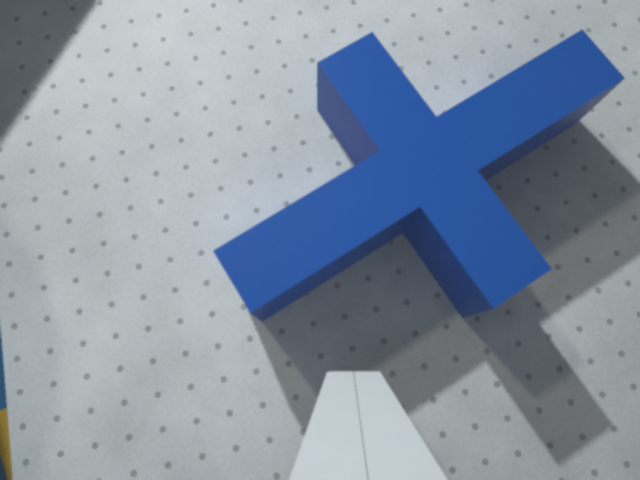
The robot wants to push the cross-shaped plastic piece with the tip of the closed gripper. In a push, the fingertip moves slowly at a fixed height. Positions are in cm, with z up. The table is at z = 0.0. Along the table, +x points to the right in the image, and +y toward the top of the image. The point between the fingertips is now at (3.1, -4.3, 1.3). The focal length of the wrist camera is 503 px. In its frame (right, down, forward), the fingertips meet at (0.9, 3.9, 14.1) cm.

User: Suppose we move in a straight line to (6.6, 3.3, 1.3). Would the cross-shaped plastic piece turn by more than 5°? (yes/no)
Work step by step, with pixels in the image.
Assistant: The push goes from (352, 381) to (457, 131).
In the image, it goes mostly up.
The center of mass is at (418, 178).
The push's line passes right of the center of mass.
Pushing up, right of the center of mass, turns it counterclockwise.
Answer: yes

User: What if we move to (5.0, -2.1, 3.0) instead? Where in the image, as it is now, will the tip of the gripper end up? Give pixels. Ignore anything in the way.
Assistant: (427, 293)

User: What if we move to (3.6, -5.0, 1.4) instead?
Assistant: (371, 408)
